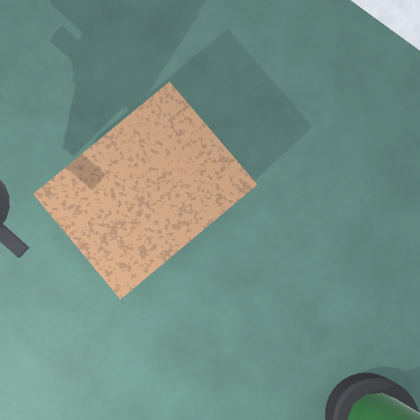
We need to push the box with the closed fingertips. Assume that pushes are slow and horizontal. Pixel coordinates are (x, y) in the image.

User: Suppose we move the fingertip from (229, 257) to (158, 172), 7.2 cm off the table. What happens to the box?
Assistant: It slides, and turns counterclockwise by about 25° (seen from above).
